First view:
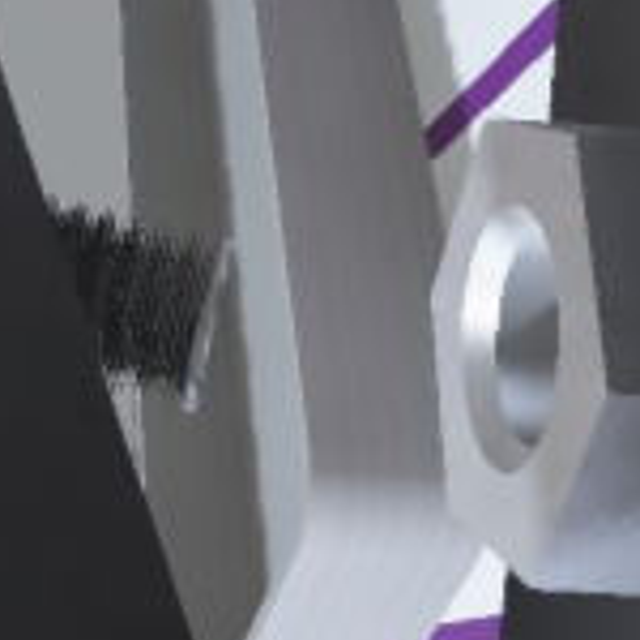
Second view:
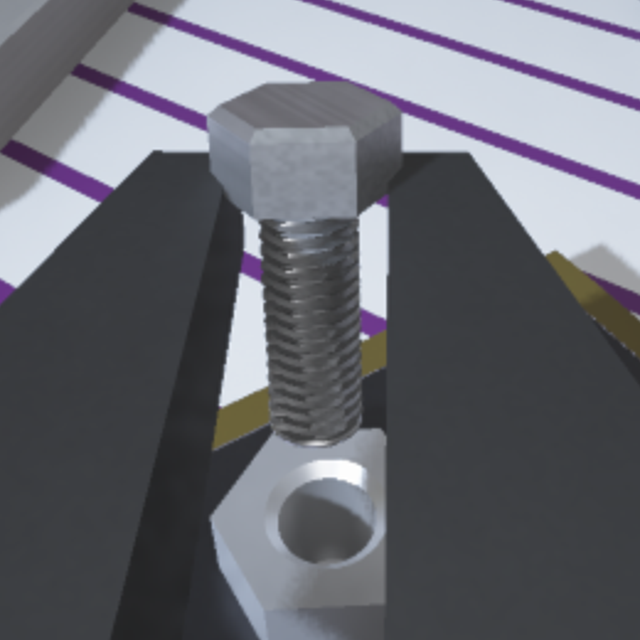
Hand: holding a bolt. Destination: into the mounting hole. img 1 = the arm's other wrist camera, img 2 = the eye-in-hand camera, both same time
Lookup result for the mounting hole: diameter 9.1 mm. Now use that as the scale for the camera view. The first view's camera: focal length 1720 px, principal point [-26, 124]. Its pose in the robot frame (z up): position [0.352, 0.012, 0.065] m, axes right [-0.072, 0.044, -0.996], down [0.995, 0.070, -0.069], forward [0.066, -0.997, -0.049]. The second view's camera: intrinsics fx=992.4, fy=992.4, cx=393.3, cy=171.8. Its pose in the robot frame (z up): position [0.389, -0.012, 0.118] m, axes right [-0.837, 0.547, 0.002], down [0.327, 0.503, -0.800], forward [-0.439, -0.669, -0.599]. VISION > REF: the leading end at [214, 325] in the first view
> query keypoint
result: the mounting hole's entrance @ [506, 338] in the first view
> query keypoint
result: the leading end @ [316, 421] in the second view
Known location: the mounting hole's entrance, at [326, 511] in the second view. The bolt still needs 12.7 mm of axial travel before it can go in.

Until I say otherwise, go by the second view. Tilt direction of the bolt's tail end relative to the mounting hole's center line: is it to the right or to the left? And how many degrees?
right, 1.5 degrees

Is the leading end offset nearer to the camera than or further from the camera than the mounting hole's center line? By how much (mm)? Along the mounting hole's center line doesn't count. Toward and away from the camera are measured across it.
further, 0.1 mm

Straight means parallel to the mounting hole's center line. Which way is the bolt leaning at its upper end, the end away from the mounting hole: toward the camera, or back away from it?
Back away from it

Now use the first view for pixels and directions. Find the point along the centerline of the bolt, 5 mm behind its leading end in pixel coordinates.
[101, 298]

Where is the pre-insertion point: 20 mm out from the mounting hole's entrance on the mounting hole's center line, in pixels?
[46, 308]

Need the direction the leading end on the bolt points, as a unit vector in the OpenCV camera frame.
[0.96, 0.22, -0.16]

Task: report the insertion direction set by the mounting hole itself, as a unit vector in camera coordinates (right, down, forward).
[1.00, 0.07, 0.05]

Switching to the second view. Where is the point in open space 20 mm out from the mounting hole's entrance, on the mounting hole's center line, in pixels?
[317, 361]

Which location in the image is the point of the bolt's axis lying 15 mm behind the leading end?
[310, 261]

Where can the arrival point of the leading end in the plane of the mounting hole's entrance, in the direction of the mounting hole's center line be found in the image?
[322, 511]

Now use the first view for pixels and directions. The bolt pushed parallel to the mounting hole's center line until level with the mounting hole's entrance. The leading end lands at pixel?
[504, 344]

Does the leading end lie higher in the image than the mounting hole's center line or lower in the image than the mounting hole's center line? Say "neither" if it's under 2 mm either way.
neither
